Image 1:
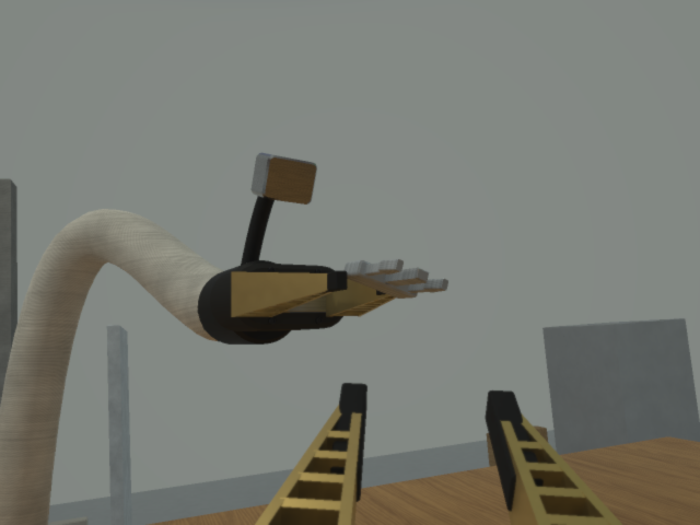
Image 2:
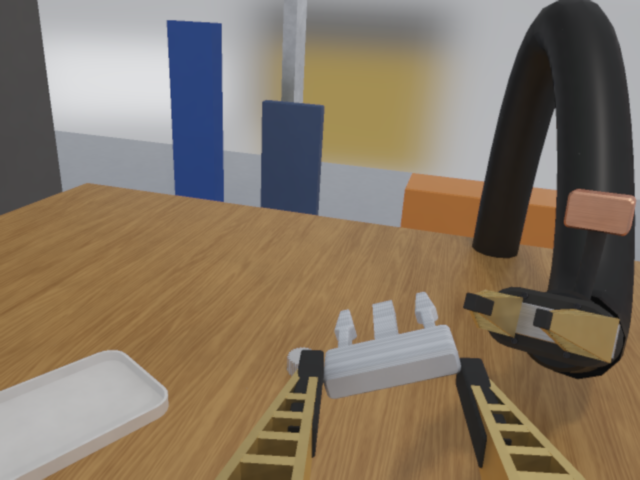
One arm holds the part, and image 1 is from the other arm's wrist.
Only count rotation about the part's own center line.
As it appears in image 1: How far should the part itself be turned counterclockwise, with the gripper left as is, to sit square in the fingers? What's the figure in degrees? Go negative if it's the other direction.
17
